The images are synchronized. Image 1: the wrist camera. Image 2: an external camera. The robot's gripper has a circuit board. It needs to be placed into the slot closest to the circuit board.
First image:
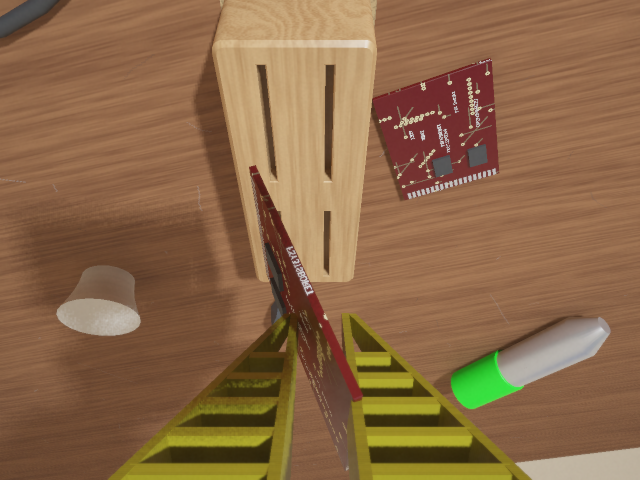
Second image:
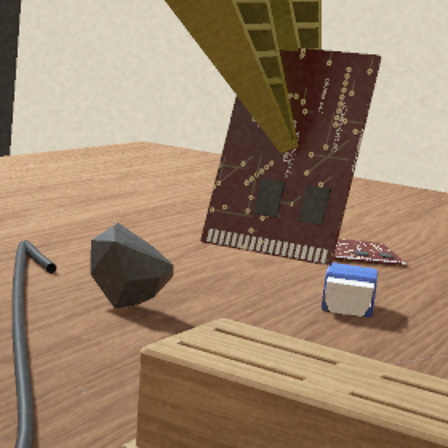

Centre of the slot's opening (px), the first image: [267, 130]
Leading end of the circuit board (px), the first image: [261, 226]
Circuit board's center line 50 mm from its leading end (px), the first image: [338, 407]
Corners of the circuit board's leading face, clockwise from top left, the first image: [248, 166], [255, 165], [271, 271], [266, 273]
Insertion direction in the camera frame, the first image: [0.00, -0.79, 0.61]
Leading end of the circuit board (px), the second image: [263, 253]
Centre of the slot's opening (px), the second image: [239, 360]
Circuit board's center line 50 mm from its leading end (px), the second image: [308, 73]
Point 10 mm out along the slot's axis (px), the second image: [242, 325]
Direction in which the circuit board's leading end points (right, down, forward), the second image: [-0.23, 0.97, -0.06]
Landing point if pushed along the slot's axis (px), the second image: [255, 364]
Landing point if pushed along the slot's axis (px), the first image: [269, 144]

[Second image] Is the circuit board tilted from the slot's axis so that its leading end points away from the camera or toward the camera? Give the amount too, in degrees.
Toward, 19.8 deg

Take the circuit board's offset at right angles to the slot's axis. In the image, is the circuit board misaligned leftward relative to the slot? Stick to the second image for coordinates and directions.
No

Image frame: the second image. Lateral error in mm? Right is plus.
4.2 mm

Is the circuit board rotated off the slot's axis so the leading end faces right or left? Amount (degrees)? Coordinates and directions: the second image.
Left, 9.2 deg

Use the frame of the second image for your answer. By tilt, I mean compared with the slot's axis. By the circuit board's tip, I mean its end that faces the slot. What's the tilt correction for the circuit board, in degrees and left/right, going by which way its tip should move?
9.2° right

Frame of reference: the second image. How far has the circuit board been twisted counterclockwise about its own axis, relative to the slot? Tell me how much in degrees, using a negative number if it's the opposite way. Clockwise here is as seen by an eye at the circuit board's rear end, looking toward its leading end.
0.0

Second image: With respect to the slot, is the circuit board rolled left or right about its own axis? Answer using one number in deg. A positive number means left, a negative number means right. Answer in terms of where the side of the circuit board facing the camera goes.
0.0

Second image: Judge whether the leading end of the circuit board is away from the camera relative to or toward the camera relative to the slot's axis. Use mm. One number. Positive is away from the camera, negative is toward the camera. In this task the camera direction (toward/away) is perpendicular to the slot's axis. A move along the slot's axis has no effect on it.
-2.7

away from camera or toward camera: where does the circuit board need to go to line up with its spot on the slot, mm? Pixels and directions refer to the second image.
away from camera, 2.7 mm
